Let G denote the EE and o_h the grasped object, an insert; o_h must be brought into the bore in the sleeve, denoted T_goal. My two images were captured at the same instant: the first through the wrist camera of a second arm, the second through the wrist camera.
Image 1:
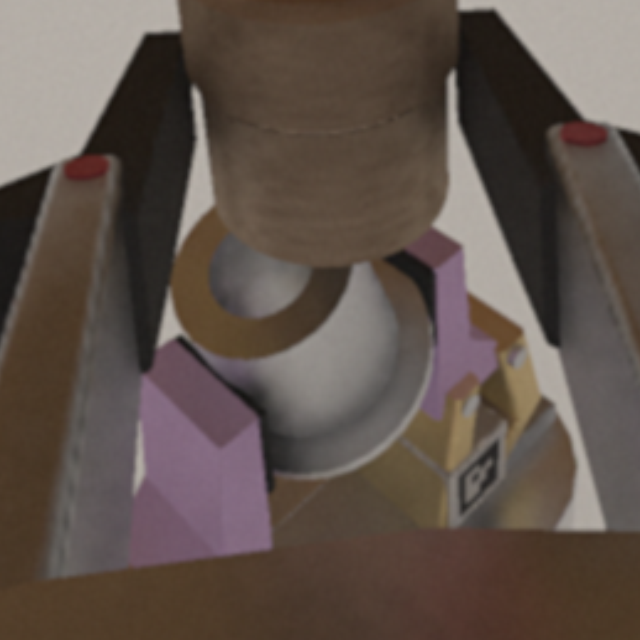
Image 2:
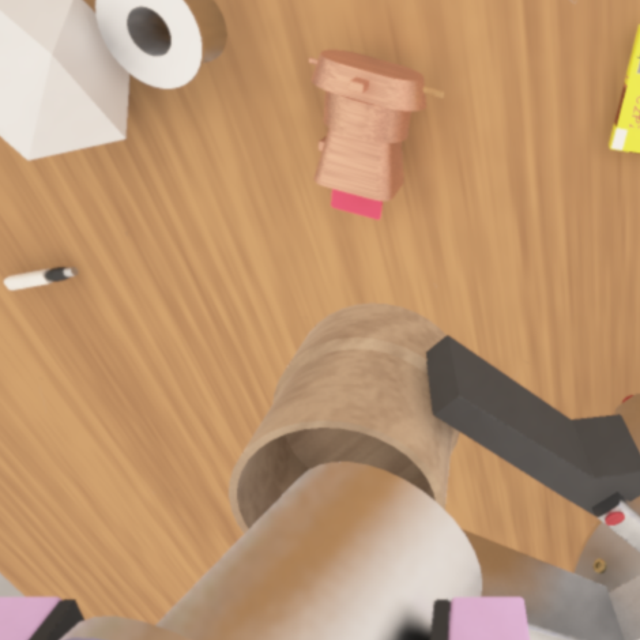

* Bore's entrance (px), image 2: x=337, y=508
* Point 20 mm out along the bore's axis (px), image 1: x=336, y=278
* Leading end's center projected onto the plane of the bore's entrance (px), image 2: x=396, y=479
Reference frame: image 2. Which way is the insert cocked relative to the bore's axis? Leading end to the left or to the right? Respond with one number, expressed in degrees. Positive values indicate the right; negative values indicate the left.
19
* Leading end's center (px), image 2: x=380, y=551
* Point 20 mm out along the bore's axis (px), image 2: x=299, y=622
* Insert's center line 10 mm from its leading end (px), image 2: x=337, y=614
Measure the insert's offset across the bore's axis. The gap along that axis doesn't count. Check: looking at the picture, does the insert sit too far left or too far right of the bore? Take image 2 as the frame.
Too far right
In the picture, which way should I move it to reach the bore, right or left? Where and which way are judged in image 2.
left
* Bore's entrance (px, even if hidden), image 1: x=330, y=179
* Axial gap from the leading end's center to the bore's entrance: 14 mm
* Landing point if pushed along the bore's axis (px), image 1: x=252, y=194
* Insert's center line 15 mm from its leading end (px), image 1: x=290, y=312
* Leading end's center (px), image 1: x=260, y=264
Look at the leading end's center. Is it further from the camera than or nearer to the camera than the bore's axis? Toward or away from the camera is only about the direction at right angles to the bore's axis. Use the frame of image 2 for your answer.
Nearer
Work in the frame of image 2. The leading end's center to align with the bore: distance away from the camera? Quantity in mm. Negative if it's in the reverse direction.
9
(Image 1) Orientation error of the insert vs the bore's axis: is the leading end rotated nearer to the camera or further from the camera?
Nearer
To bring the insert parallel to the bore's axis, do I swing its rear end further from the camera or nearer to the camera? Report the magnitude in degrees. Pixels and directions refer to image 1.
13° nearer
